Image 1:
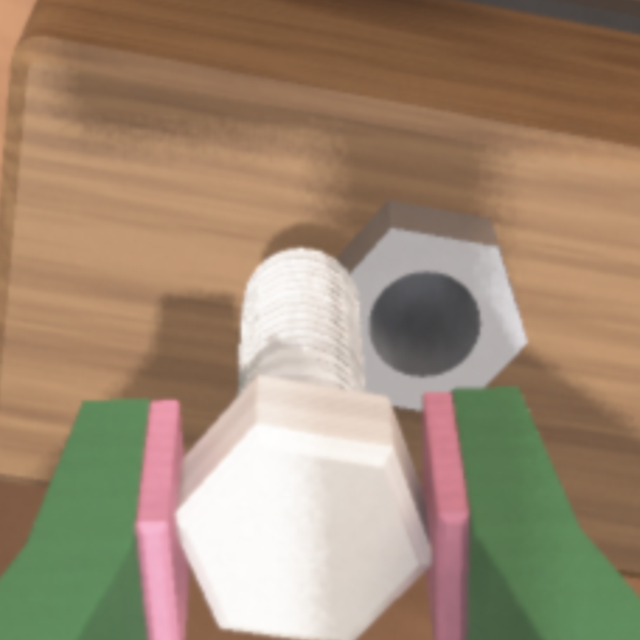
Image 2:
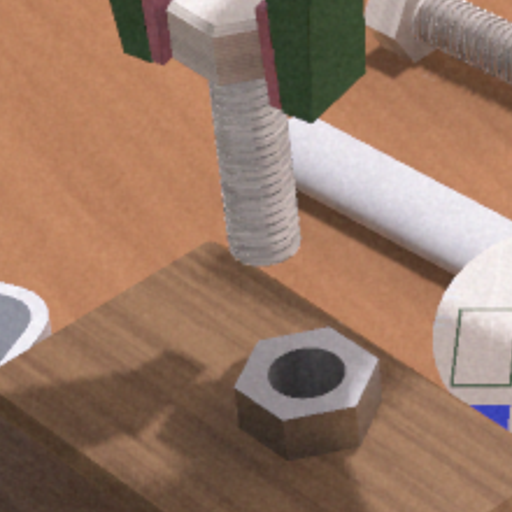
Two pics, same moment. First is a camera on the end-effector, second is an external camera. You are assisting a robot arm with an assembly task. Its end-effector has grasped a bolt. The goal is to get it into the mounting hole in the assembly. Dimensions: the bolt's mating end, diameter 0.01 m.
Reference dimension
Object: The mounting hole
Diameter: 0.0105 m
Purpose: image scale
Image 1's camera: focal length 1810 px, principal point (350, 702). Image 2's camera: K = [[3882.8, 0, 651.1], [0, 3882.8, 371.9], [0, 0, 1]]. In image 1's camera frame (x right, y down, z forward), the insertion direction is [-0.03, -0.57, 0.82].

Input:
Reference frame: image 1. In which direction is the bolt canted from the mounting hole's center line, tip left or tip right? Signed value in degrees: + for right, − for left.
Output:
0
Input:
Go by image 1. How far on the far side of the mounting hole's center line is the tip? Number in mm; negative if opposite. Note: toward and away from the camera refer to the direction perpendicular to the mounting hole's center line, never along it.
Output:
-8.4
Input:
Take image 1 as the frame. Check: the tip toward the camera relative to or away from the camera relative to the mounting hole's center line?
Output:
Toward
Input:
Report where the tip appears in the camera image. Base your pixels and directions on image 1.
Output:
(300, 301)
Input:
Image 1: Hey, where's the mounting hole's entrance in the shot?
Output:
(424, 325)
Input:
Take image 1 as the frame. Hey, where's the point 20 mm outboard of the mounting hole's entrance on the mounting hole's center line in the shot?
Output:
(439, 421)
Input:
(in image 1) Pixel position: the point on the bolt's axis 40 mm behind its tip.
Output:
(303, 535)
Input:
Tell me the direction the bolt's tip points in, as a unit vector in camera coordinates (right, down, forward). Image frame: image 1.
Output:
[-0.03, -0.57, 0.82]
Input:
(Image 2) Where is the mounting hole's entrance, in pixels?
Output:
(306, 373)
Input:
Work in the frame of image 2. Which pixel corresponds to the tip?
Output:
(264, 245)
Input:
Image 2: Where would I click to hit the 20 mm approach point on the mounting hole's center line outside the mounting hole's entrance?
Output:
(293, 256)
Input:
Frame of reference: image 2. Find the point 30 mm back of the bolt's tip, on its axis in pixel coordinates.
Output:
(243, 64)
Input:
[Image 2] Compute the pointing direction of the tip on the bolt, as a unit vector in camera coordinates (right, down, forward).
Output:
[0.03, 0.76, 0.65]
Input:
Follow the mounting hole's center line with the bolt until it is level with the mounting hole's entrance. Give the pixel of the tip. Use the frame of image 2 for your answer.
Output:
(272, 314)
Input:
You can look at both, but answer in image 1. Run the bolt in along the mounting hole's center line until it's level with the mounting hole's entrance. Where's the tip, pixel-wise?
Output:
(300, 250)
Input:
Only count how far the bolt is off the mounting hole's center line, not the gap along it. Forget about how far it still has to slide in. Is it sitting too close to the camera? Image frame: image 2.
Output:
No
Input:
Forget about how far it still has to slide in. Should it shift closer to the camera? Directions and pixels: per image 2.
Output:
Yes
